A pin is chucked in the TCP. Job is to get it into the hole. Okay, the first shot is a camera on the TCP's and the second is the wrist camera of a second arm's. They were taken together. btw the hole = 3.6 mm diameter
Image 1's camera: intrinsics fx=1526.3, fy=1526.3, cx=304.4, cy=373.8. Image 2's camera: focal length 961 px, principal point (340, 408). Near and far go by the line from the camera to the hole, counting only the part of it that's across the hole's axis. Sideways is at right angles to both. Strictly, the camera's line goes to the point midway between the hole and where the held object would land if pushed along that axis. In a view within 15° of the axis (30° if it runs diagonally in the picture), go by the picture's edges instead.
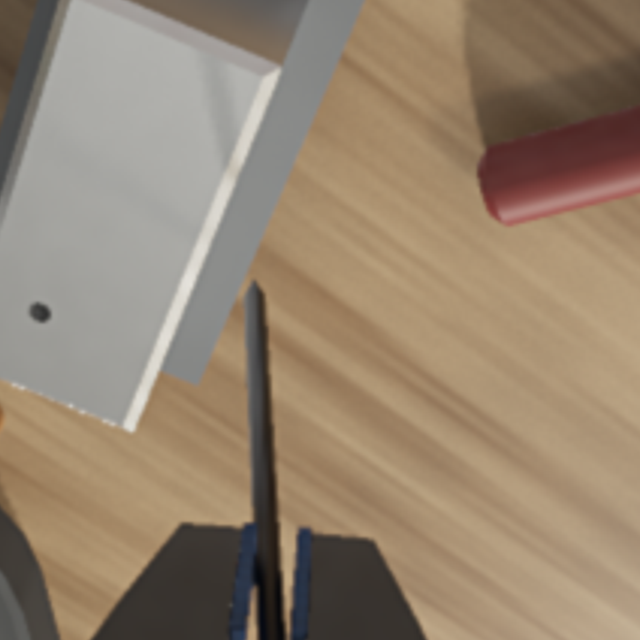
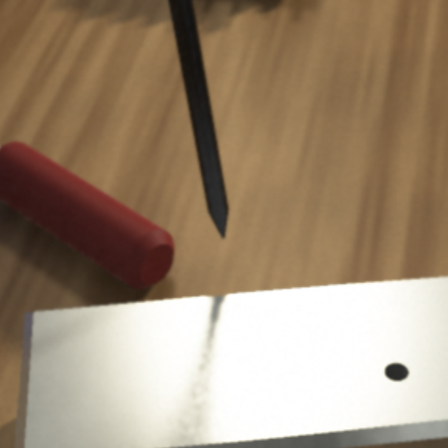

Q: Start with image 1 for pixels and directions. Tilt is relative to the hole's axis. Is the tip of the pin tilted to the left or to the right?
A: The tip is tilted to the left.

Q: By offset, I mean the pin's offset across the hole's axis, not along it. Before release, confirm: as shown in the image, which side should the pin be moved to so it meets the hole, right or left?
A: Left
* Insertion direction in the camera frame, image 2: [-0.03, 0.63, 0.77]
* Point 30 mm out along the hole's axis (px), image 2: (416, 196)
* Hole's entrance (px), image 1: (39, 312)
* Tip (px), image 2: (223, 238)
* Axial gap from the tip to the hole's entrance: 3 mm
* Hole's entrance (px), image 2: (396, 371)
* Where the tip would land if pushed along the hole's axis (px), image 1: (257, 270)

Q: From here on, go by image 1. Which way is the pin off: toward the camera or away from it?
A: Toward the camera, 23 mm.

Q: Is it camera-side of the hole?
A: Yes.
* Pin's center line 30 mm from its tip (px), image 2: (187, 36)
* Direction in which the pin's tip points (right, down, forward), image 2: [0.08, 0.75, 0.65]
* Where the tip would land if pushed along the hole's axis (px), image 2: (224, 252)
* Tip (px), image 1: (253, 280)
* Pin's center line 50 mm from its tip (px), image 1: (265, 507)

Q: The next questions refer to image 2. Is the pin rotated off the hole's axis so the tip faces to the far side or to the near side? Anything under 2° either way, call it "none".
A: Near side
